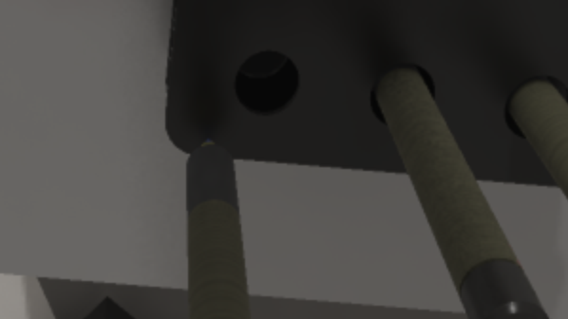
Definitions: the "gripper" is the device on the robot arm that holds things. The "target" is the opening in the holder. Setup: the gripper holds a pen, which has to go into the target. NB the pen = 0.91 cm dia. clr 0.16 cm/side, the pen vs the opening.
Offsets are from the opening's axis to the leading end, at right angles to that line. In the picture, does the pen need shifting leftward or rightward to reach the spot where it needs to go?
It needs shifting rightward.
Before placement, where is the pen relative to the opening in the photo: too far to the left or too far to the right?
It's too far to the left.
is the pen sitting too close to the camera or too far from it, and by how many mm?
too far from the camera, 9 mm
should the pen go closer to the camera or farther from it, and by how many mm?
closer to the camera, 9 mm
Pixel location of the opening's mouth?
(267, 83)
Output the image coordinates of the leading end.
(208, 141)
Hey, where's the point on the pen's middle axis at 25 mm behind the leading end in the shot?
(211, 192)
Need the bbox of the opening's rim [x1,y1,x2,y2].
[234, 50, 299, 115]
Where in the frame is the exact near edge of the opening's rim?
(263, 51)
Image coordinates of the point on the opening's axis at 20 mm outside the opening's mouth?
(274, 120)
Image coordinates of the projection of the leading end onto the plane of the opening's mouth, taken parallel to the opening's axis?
(208, 138)
